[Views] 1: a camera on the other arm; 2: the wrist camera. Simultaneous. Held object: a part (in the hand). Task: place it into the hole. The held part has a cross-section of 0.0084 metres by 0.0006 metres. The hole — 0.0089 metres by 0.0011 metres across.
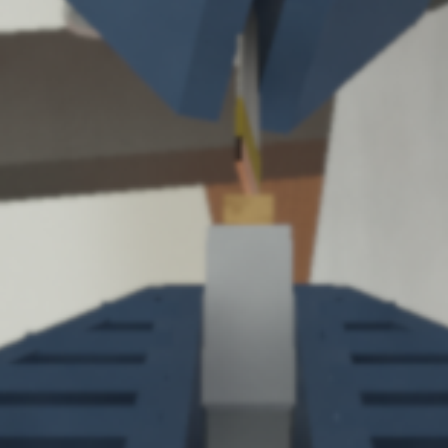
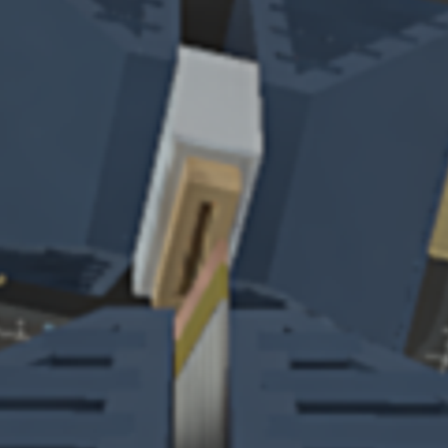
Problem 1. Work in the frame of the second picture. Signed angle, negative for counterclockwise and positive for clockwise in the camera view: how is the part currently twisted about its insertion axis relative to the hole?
13°

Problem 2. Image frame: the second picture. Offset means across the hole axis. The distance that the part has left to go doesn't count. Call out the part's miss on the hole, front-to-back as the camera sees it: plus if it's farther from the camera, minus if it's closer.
-1.8 mm

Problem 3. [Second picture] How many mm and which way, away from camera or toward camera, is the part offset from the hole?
1.8 mm toward the camera.

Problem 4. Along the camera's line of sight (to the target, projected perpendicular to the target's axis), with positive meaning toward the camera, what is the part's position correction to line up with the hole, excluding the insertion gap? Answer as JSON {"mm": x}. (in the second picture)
{"mm": -1.8}

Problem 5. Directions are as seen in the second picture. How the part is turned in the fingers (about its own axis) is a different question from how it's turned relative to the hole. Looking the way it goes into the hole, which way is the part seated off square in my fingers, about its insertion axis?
Clockwise

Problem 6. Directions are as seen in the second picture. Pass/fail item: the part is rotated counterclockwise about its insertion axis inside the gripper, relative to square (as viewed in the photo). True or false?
False
